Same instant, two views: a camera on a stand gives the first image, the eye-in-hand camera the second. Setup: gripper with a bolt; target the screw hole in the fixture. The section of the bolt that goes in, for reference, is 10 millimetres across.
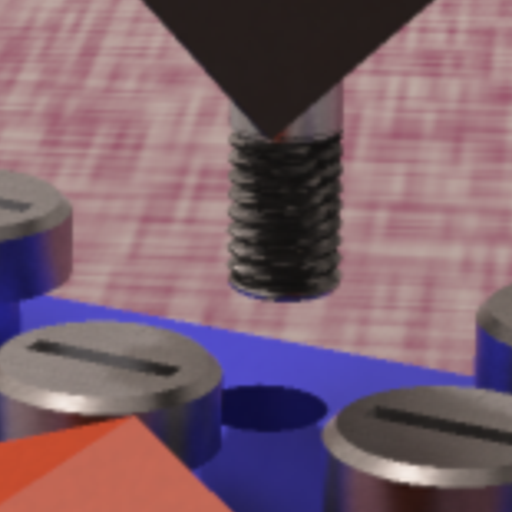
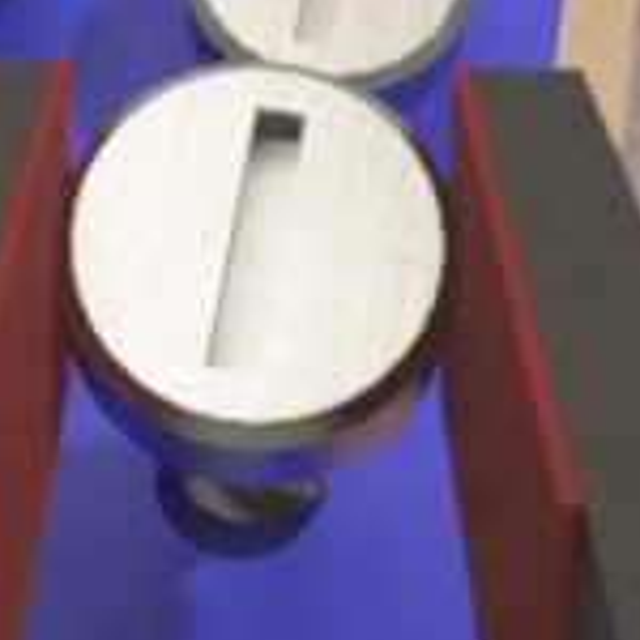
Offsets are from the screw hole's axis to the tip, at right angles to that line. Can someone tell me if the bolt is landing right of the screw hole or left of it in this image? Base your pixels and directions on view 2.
It's landing right of it.
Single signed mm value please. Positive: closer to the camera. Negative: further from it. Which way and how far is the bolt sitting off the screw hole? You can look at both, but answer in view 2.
1.4
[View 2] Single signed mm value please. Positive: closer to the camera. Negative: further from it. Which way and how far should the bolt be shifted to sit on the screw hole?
-1.4
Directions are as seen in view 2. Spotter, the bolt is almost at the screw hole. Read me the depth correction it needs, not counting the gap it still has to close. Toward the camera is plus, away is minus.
-1.4 mm
